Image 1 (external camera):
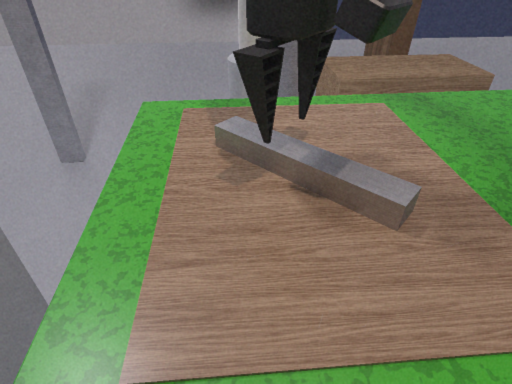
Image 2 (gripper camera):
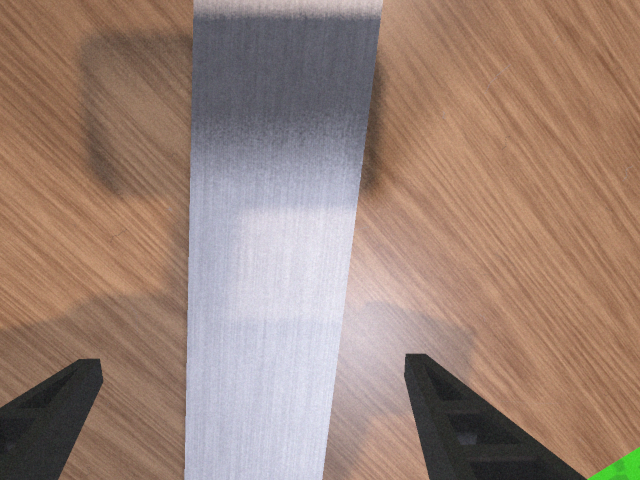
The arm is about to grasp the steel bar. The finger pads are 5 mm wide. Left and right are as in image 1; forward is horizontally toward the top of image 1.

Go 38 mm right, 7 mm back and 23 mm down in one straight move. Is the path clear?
No.
